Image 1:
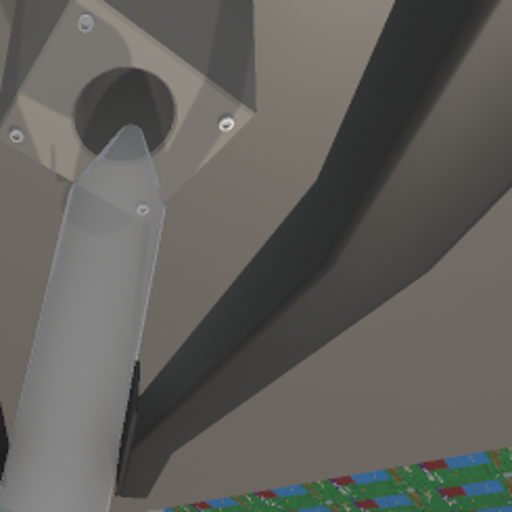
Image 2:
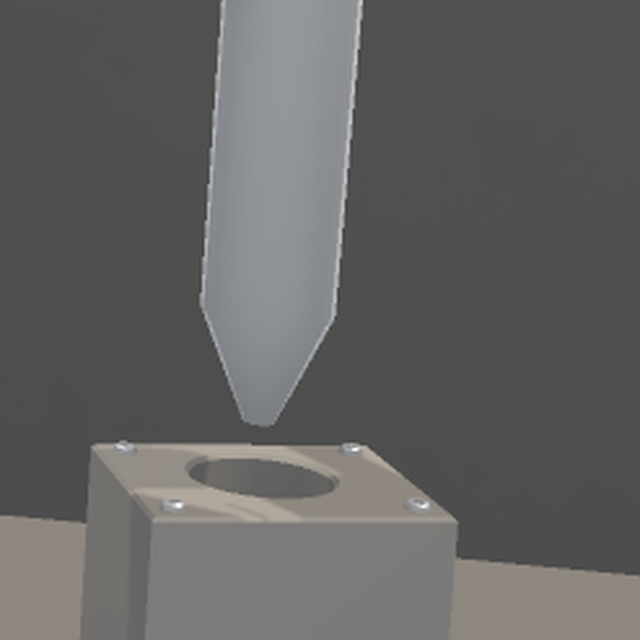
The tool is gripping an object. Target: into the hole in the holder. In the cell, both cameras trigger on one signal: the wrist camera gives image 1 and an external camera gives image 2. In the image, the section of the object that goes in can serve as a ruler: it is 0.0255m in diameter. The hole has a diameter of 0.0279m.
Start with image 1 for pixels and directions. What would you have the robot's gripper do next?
Swing the object's rear end 6.5° to the right and 5.8° toward the viewer, pivoting on its leading end. Move the object 2.4 mm to the left and 3.4 mm away from the viewer. Then push it straight in.
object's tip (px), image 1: [131, 134]
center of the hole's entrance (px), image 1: [123, 120]
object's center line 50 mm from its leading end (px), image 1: [97, 296]
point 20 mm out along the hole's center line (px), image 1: [119, 173]
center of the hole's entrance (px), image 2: [261, 474]
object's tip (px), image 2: [258, 419]
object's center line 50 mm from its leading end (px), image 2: [278, 174]
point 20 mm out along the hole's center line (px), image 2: [268, 373]
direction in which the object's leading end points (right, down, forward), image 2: [-0.03, 0.97, 0.24]
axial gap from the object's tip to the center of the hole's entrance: 9.9 mm
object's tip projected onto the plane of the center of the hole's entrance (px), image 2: [255, 468]
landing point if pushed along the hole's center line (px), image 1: [132, 108]
